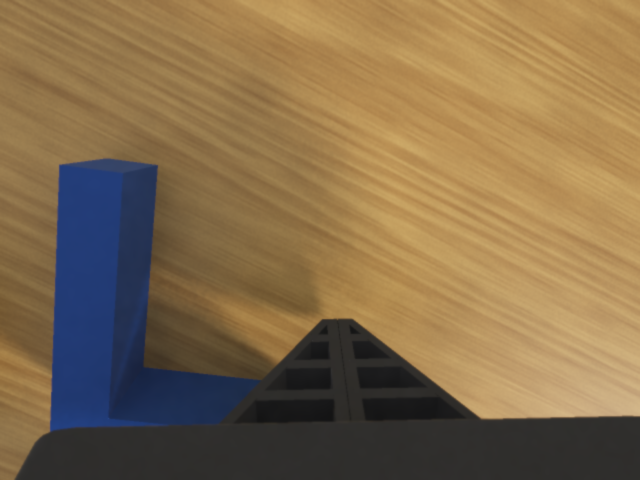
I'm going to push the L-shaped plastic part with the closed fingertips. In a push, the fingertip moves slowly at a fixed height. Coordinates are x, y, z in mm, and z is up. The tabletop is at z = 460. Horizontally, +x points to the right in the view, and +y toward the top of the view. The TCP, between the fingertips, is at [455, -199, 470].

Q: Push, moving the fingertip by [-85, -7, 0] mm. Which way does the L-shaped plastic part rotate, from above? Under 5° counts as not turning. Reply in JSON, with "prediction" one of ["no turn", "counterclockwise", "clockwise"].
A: {"prediction": "no turn"}

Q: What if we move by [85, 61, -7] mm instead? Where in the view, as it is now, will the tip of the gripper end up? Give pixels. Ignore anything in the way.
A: [609, 135]

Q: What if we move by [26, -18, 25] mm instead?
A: [434, 429]
